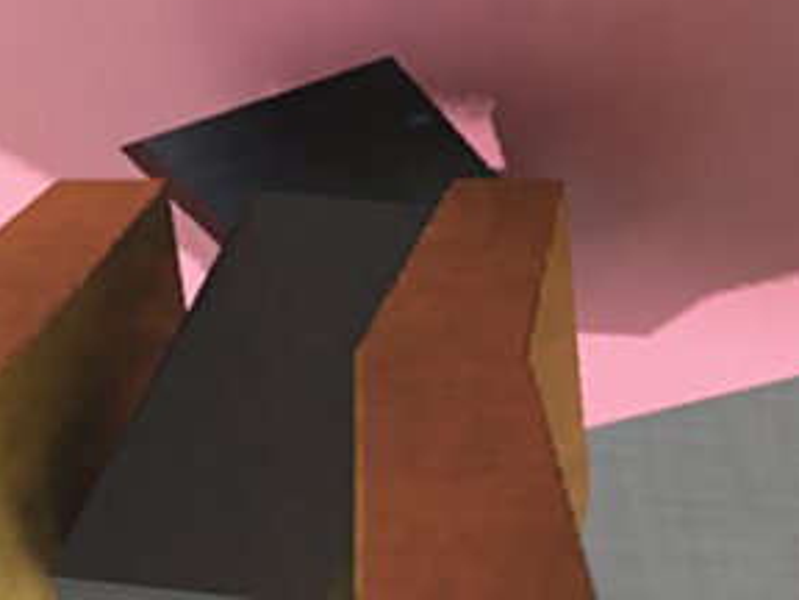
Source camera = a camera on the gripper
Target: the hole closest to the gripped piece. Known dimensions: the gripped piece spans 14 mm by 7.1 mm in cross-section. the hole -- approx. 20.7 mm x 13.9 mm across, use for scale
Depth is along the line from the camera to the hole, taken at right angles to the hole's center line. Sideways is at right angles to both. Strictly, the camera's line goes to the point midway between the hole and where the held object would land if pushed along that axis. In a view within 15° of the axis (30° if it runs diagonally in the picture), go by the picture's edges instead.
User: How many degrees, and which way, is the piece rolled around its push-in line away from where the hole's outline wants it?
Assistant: 25.9° clockwise.
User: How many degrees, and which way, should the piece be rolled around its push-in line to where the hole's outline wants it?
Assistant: 25.9° counterclockwise.
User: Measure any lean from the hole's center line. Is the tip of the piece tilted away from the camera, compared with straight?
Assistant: No
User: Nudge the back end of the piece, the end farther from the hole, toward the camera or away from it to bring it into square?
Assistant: Toward the camera
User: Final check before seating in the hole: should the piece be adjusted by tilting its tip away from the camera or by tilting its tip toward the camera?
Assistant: It should be adjusted by tilting its tip 4.7° away from the camera.
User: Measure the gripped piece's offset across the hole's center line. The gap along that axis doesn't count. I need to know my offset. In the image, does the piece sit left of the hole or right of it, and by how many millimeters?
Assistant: Right of it, 4.5 mm
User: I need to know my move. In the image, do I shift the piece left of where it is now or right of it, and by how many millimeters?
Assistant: Left of it, 4.5 mm
